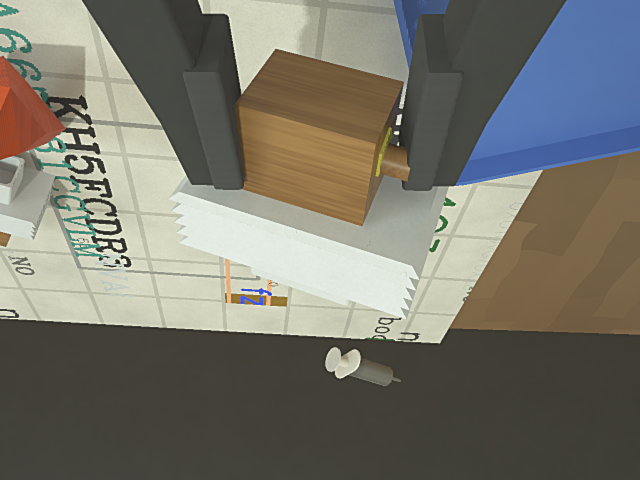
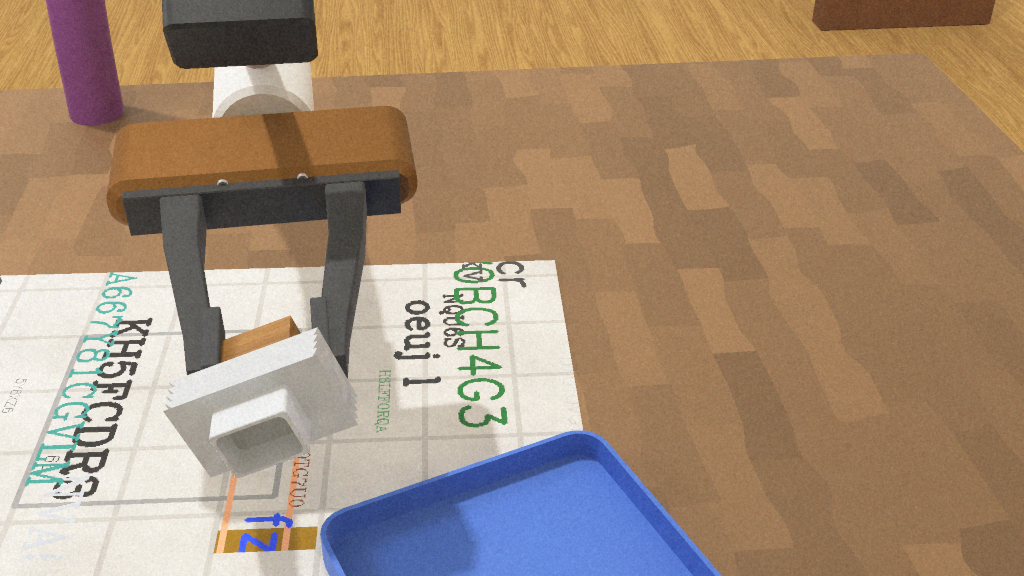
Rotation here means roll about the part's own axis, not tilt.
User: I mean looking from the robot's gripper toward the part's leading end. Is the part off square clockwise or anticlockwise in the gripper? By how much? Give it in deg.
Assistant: Clockwise, 19.7 degrees
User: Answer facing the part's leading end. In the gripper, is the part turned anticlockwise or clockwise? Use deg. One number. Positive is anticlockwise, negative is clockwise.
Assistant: +19.7
